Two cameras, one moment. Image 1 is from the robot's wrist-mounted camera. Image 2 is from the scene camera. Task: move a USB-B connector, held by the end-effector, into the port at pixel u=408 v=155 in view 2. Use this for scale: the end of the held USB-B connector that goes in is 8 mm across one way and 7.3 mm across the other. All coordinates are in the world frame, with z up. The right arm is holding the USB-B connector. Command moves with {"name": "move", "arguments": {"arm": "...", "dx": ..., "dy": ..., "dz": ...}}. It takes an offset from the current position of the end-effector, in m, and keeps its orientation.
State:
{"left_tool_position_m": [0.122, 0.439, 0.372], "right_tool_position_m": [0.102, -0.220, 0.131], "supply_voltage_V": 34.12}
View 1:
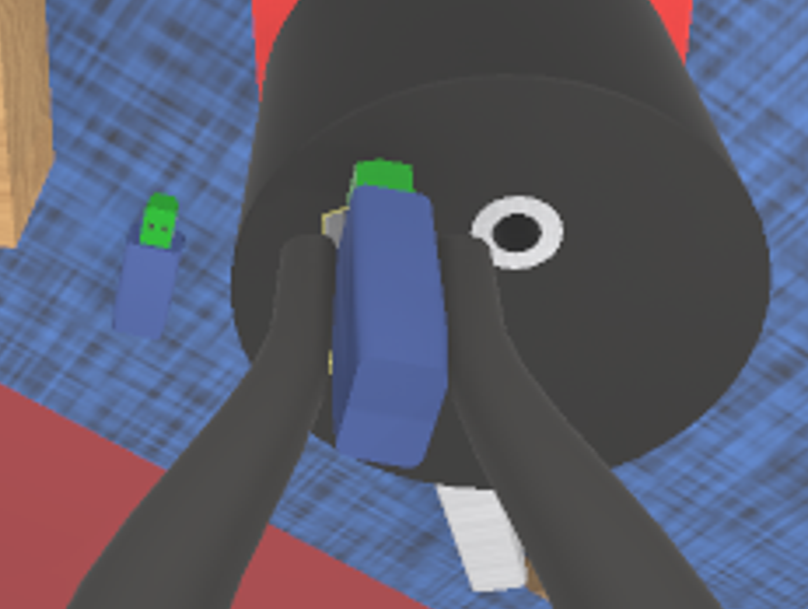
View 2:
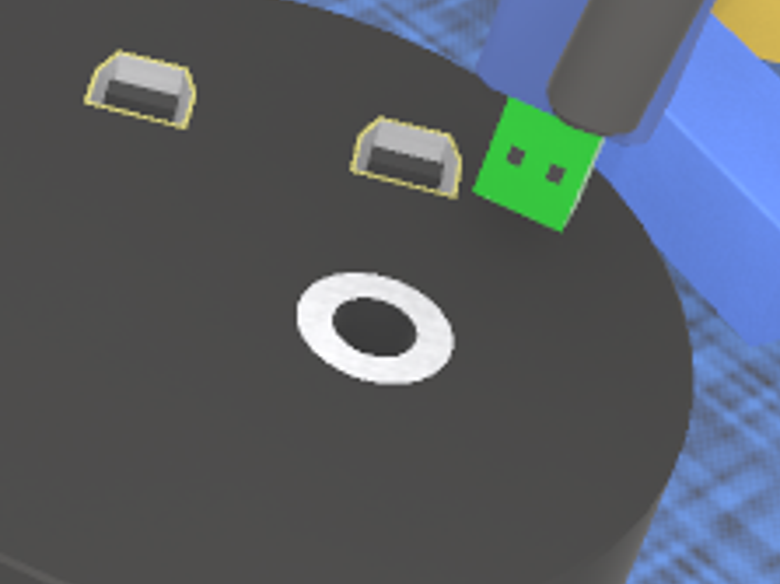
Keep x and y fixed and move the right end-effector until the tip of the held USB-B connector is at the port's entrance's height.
{"name": "move", "arguments": {"arm": "right", "dx": 0.000, "dy": 0.000, "dz": -0.002}}
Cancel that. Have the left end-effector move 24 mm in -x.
{"name": "move", "arguments": {"arm": "left", "dx": -0.024, "dy": 0.000, "dz": 0.000}}
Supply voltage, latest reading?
34.12 V
